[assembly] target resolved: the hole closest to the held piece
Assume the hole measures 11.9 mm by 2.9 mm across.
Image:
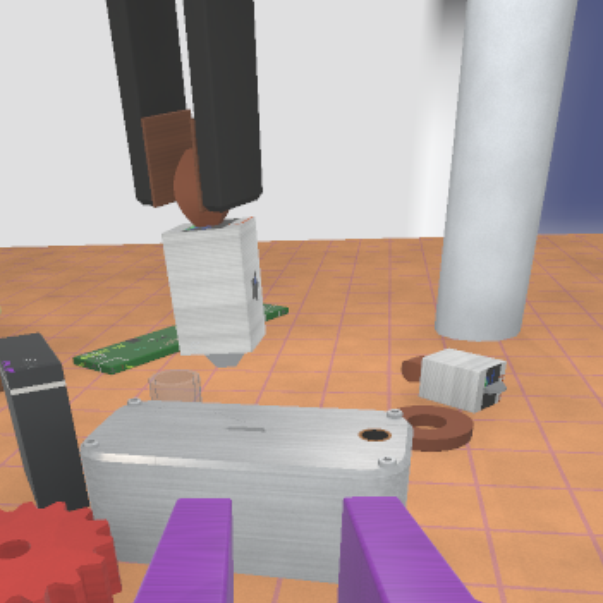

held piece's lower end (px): (227, 366)
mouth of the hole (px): (245, 428)
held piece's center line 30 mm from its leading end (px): (211, 242)
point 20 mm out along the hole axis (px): (241, 356)
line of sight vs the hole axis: 68°
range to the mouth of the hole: 18.8 cm
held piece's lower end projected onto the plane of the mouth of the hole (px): (230, 429)
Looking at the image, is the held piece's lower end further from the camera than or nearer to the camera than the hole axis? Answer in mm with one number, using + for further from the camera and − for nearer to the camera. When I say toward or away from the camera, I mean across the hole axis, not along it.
-0.2
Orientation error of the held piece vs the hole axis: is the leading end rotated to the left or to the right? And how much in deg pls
right, 4°
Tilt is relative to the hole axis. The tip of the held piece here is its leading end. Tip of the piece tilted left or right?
Right
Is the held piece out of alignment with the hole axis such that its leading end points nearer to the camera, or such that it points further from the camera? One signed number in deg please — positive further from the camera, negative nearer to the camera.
-1
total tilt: 4°
